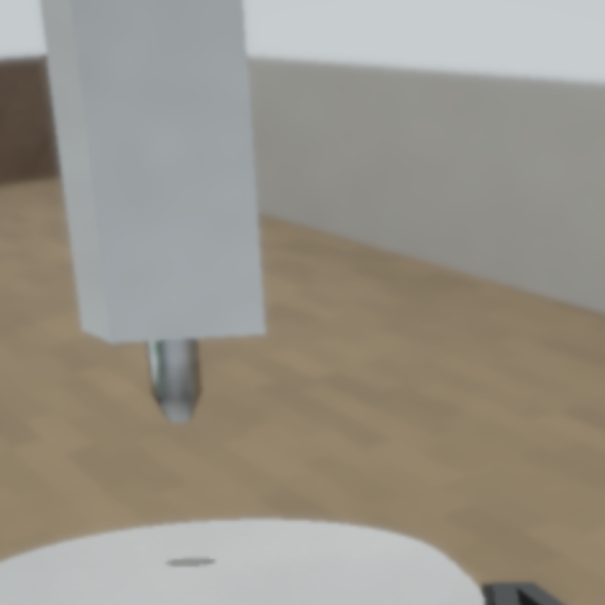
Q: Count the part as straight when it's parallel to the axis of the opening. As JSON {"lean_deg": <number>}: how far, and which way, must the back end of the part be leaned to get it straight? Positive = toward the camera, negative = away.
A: {"lean_deg": -3}
